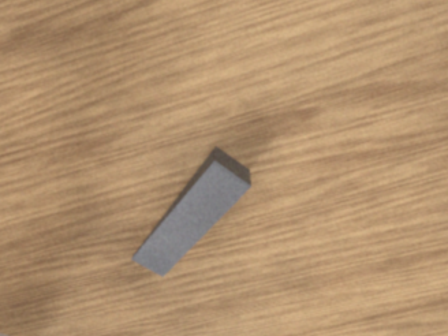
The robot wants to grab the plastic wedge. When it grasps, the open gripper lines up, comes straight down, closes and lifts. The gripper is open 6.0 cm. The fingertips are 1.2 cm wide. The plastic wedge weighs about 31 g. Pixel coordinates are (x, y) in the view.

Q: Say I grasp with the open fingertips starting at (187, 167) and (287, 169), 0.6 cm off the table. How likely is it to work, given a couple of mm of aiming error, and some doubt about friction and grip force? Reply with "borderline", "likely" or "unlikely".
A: unlikely
